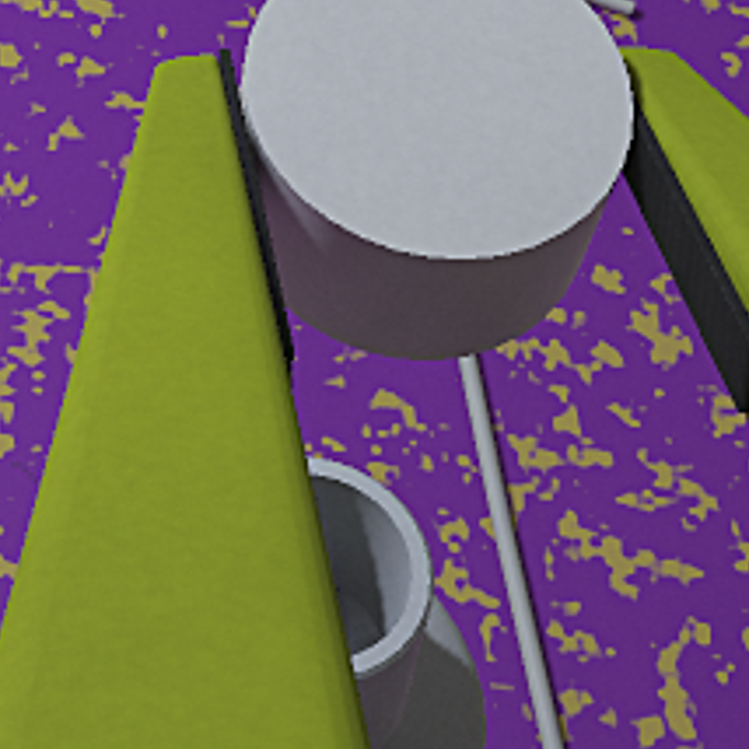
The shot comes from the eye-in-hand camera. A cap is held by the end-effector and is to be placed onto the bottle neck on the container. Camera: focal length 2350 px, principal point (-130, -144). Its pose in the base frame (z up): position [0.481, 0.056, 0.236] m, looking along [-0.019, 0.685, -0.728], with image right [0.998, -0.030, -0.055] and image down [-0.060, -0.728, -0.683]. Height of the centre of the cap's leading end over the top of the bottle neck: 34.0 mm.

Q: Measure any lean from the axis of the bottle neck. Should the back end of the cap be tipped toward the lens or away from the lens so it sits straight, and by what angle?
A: Away from the lens, 6°
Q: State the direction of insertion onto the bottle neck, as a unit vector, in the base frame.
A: [0.00, 0.00, -1.00]
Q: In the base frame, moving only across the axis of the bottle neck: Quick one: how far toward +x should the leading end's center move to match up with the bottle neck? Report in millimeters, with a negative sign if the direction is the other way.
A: -4
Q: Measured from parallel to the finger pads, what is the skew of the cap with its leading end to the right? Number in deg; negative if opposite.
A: -1
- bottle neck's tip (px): (310, 564)
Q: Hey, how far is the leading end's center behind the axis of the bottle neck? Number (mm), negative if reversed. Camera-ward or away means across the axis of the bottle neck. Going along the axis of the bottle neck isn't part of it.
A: 8
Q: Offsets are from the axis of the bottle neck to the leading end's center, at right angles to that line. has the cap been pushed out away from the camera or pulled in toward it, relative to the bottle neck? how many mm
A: pushed out away from the camera, 8 mm
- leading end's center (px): (404, 198)
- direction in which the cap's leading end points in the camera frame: [0.04, 0.60, 0.80]
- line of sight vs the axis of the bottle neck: 27 deg
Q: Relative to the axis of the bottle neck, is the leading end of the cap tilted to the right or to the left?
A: left
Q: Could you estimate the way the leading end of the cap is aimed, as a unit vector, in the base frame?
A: [-0.01, 0.11, -0.99]
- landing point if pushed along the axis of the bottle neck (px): (352, 469)
